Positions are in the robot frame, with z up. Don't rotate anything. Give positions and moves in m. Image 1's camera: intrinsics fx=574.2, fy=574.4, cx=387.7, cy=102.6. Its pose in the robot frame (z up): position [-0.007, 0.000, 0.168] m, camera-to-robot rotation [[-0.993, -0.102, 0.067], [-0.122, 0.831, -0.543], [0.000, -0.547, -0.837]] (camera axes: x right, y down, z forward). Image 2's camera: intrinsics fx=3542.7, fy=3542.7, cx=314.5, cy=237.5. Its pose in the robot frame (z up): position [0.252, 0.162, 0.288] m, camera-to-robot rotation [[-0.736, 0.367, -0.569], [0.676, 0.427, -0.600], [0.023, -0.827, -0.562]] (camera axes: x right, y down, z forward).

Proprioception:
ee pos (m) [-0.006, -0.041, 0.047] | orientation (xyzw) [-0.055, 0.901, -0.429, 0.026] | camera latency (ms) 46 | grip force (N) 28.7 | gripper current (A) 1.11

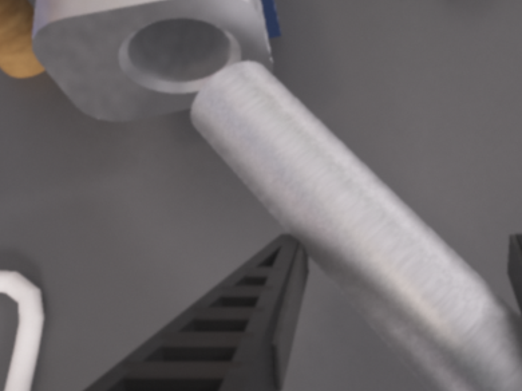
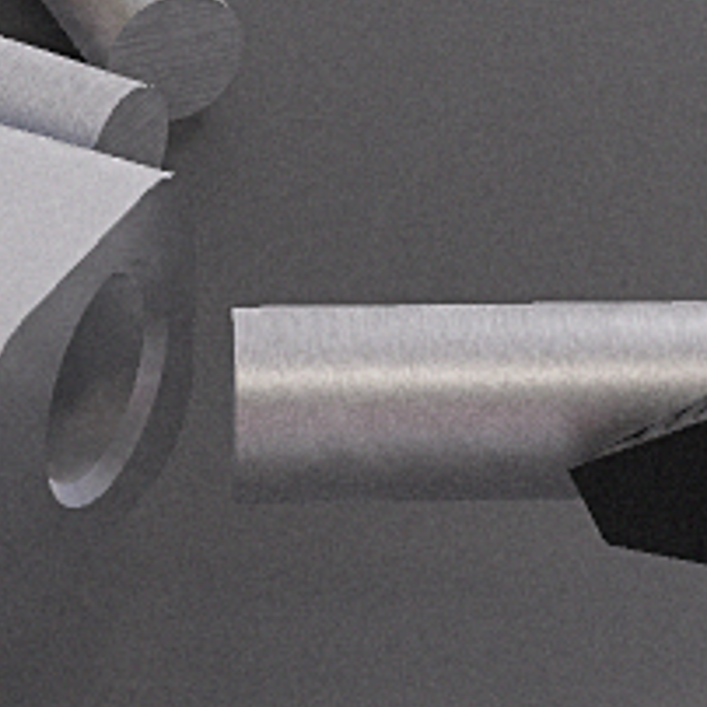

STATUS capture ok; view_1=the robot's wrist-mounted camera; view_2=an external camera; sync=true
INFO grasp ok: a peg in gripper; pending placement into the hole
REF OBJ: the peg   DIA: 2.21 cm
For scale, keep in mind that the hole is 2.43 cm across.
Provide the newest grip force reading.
28.7 N

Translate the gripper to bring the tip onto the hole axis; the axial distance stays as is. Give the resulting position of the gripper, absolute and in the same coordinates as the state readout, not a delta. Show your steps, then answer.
Now at [-0.006, -0.041, 0.047]
Move by [0.009, 0.004, 0.006]
x: -0.006 + 0.009 = 0.003
y: -0.041 + 0.004 = -0.037
z: 0.047 + 0.006 = 0.053
Answer: [0.003, -0.037, 0.053]
